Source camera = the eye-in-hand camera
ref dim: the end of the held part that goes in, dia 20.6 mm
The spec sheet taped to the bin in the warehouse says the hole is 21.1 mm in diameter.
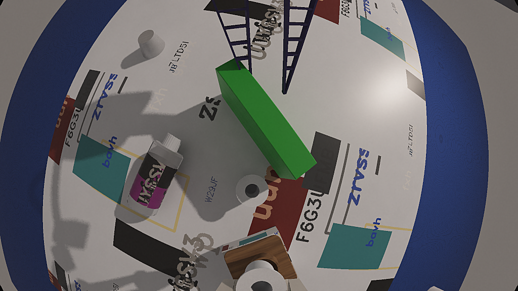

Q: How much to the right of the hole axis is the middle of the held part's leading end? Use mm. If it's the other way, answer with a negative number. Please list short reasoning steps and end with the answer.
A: Leading end at [259, 273], hole at [264, 270]
Gap along the axis ≈ 19.5 mm
Pushed straight in, it lands at [259, 266]
Its miss has a component of 5.0 px left
Scale that way ≈ 1.26 px/mm
Offset = 5.0 / 1.26 = 4.0 mm
So: -4.0

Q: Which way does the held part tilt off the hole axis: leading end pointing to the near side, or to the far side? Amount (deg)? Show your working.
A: Leading end at [259, 273]
30 mm back along its center line: [261, 290]
If it were straight, that would be at [259, 288]
The difference has a component of 1.8 px to the far side
At about 1.54 px/mm, that's 1.8 / 1.54 = 1.2 mm
Its back end leans asin(1.2 / 30) = 2° that way, so its leading end points to the near side
So: Near side, 2°

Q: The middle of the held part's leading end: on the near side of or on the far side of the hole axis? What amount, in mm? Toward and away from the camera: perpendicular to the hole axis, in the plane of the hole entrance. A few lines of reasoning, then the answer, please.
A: Leading end at [259, 273], hole at [264, 270]
Gap along the axis ≈ 19.5 mm
Pushed straight in, it lands at [259, 266]
Its miss has a component of 4.6 px to the near side
Scale that way ≈ 1.12 px/mm
Offset = 4.6 / 1.12 = 4.1 mm
So: Near side, 4.1 mm

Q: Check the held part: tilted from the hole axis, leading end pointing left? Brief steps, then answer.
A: Leading end at [259, 273]
30 mm back along its center line: [261, 290]
If it were straight, that would be at [259, 288]
The difference has a component of 2.3 px right
At about 1.85 px/mm, that's 2.3 / 1.85 = 1.2 mm
Its back end leans asin(1.2 / 30) = 2° that way, so its leading end points left
So: Yes

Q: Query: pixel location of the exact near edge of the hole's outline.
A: [264, 259]

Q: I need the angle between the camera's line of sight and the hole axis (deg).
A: 17°

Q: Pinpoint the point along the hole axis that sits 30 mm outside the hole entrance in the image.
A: [265, 283]
